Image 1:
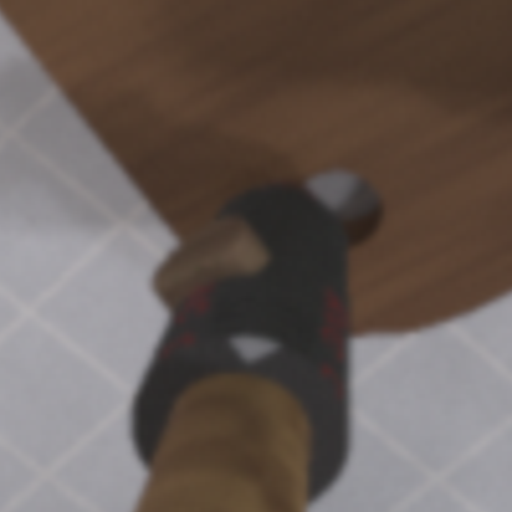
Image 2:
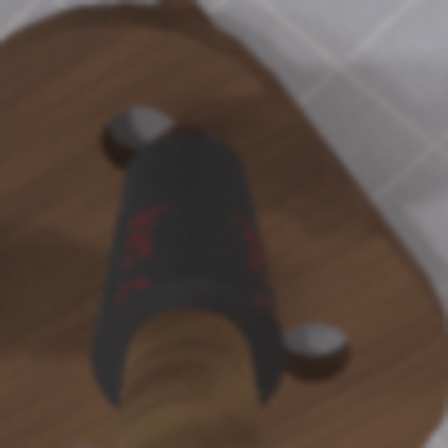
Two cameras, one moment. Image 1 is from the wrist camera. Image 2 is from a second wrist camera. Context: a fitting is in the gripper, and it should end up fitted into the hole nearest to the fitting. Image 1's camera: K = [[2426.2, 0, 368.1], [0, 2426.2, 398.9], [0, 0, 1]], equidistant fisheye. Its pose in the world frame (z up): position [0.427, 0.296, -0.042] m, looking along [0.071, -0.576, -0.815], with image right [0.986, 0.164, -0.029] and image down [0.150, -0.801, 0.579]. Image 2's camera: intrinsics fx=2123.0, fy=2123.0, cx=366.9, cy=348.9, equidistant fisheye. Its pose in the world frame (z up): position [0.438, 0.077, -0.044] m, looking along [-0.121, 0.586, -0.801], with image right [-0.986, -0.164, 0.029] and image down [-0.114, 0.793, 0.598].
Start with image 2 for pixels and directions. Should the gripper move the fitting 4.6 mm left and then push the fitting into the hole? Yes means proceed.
No. Swing the fitting's back end 3 degrees left, pivoting on its leading end. Then make that move, and guide it straight in.
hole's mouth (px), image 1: (338, 211)
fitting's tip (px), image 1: (285, 214)
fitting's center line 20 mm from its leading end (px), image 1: (259, 339)
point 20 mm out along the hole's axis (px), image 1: (328, 339)
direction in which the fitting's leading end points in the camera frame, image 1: [0.08, -0.56, 0.82]
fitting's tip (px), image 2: (185, 153)
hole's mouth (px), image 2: (140, 142)
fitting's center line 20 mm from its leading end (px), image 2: (187, 271)
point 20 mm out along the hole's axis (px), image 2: (127, 255)
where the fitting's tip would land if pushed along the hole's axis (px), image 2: (186, 145)
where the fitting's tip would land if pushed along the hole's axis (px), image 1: (286, 205)
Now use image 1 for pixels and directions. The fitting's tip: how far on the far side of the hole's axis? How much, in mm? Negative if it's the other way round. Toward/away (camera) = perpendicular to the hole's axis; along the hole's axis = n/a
-0.1
